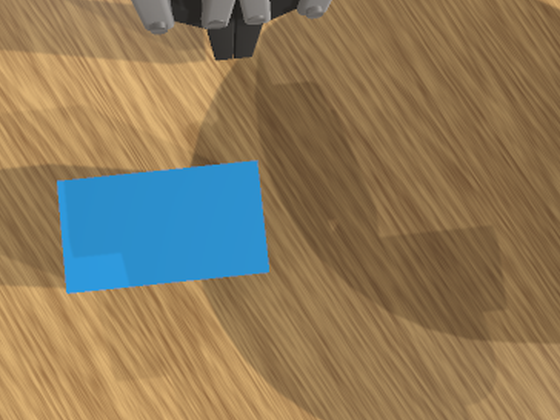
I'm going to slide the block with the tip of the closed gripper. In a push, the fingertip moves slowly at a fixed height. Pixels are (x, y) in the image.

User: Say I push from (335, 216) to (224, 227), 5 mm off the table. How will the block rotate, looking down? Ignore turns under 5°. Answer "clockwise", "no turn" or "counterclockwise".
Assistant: no turn
